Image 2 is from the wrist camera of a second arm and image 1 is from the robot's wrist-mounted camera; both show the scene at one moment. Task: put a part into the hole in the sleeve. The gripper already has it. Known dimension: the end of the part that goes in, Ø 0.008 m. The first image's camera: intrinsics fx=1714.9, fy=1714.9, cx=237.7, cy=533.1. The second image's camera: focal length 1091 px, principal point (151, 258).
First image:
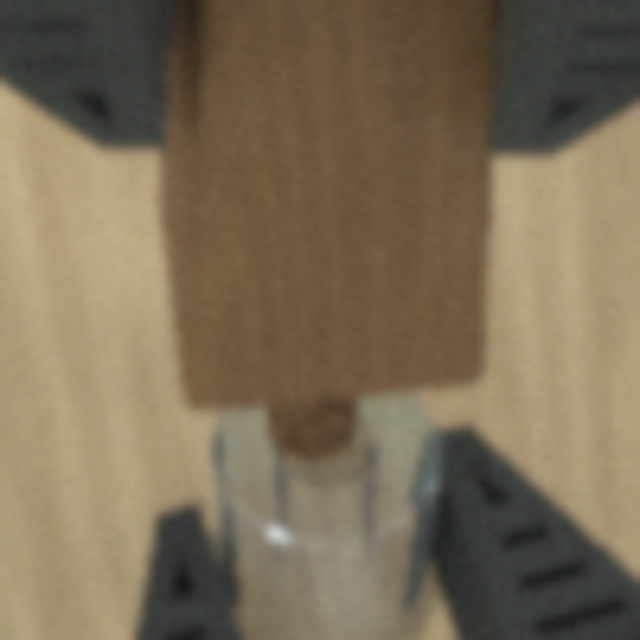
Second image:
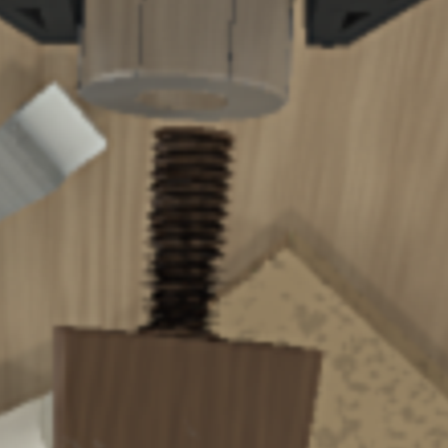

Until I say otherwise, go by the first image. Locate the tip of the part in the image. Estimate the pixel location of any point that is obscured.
(310, 426)

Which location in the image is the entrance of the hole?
(326, 445)

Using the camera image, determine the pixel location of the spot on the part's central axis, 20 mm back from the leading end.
(316, 272)

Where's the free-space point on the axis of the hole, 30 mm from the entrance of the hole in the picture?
(332, 214)

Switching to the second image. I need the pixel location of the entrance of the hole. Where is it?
(182, 100)

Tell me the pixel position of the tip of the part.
(194, 133)

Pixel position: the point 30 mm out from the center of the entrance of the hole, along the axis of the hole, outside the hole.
(162, 424)

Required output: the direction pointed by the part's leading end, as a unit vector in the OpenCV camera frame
[0.08, -1.00, 0.05]

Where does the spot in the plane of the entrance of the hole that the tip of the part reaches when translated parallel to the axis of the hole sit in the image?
(196, 102)

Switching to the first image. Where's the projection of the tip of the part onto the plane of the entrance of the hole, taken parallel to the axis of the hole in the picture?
(310, 445)

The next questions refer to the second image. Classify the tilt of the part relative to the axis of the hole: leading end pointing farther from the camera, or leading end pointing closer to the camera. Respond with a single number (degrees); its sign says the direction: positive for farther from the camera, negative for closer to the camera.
-1

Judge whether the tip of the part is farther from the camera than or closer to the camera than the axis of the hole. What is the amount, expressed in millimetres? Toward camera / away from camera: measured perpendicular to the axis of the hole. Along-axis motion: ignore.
0 mm

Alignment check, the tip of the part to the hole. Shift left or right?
Left
